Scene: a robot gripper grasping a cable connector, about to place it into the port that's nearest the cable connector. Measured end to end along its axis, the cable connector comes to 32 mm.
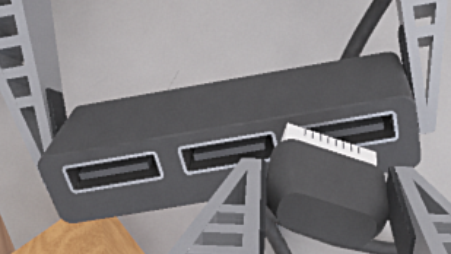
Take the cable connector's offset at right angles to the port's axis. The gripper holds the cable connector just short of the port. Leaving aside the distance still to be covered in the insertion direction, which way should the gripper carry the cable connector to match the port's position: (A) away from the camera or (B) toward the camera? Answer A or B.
B
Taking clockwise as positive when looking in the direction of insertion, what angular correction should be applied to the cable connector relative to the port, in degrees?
-29°
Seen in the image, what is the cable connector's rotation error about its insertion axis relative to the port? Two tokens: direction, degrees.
clockwise 29
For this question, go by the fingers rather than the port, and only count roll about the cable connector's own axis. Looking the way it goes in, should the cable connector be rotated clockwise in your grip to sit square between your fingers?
No
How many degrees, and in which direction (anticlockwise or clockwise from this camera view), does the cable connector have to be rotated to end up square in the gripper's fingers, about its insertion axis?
14°, anticlockwise
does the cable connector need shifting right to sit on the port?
yes
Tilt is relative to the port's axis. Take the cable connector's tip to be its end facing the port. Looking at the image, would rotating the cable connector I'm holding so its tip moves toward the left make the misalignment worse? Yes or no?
No
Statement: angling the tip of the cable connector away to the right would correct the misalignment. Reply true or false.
false
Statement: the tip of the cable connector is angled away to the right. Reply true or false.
true
